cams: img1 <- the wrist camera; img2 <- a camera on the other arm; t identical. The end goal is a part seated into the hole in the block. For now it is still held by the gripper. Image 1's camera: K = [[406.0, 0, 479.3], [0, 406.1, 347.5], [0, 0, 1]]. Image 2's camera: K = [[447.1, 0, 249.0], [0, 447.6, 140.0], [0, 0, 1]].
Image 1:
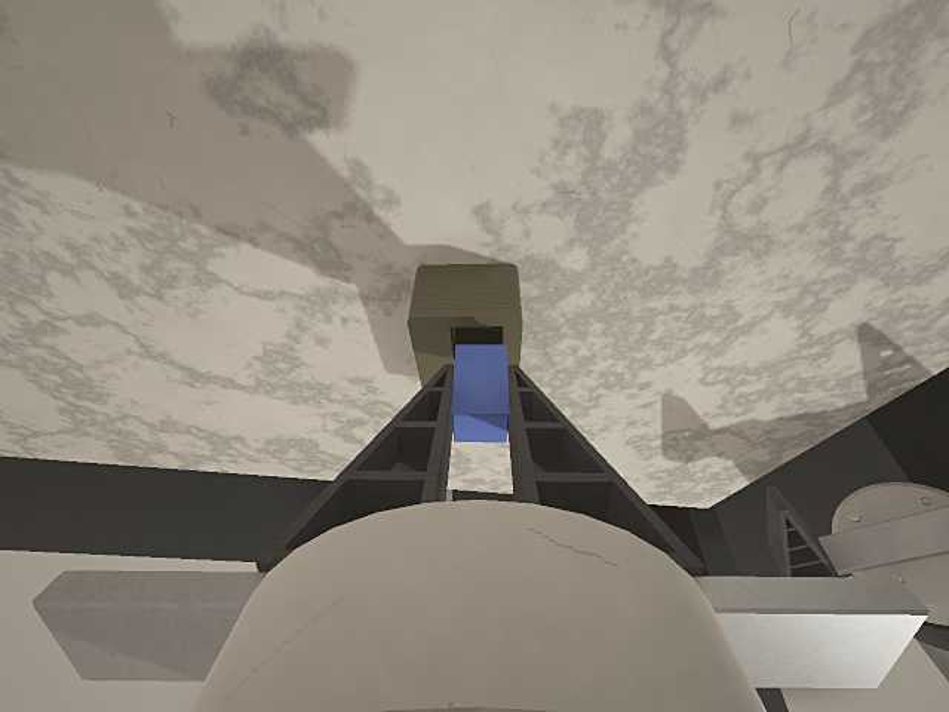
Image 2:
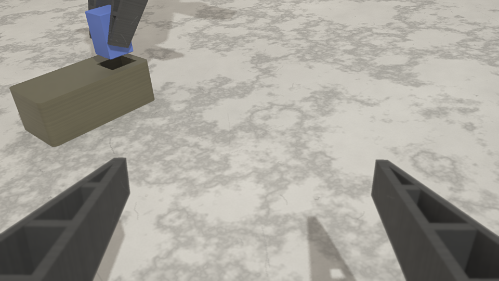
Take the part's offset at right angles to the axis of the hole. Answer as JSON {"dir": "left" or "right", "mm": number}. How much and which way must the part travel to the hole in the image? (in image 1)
{"dir": "left", "mm": 1}
